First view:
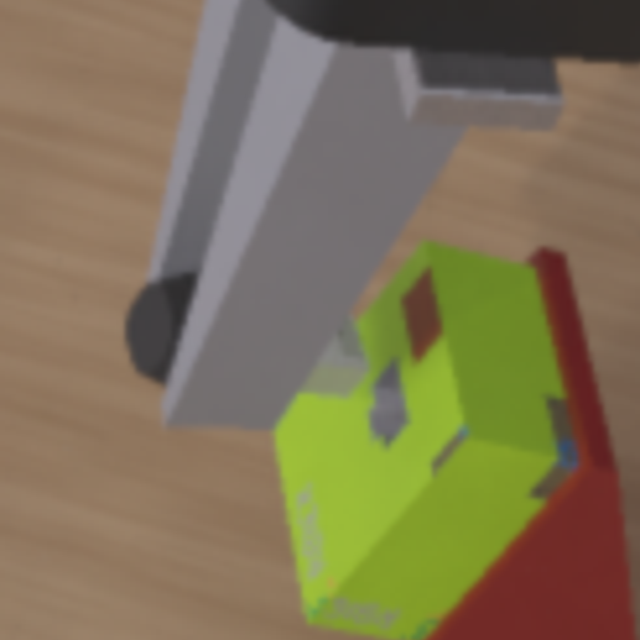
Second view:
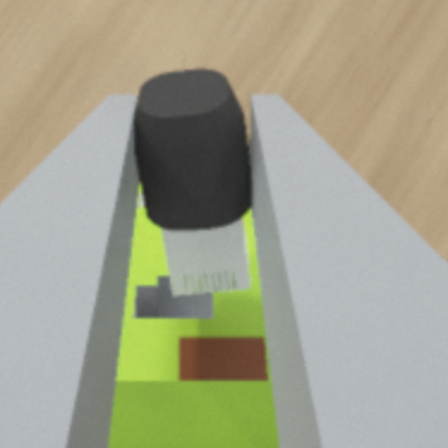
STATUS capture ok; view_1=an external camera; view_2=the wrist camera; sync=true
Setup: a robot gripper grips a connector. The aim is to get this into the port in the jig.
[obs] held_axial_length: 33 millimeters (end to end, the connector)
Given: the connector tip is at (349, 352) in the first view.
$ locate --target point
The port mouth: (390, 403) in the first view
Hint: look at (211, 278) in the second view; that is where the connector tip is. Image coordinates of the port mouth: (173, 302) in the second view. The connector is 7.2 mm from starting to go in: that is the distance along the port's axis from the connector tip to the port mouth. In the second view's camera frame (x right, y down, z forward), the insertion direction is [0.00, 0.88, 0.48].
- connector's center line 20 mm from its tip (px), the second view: (195, 171)
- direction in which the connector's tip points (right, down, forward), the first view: [0.76, 0.16, 0.63]
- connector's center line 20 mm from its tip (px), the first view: (230, 337)
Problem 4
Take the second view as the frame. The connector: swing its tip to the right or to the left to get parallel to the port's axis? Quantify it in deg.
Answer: 7° left
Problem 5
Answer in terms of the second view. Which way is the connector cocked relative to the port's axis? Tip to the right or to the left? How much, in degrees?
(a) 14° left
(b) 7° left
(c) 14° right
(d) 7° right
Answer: d
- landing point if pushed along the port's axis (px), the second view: (211, 313)
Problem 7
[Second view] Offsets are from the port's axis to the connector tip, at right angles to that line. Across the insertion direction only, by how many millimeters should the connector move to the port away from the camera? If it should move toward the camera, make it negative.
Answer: +2.4 mm
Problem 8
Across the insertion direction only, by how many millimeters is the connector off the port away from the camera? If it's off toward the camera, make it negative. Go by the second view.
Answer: -2.4 mm
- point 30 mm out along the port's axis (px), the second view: (171, 145)
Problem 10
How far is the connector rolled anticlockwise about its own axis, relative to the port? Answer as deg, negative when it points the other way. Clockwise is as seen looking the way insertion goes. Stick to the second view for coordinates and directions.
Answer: 0
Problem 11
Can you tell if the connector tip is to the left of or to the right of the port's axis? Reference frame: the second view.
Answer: right
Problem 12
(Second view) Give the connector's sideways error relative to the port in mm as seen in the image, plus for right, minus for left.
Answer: +5.8 mm
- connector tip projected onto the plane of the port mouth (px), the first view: (392, 362)
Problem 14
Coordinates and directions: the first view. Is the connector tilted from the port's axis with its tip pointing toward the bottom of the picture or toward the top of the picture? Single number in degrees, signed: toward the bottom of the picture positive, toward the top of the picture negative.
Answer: -5
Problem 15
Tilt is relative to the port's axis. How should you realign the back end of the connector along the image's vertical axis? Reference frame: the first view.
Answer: Tilt it up
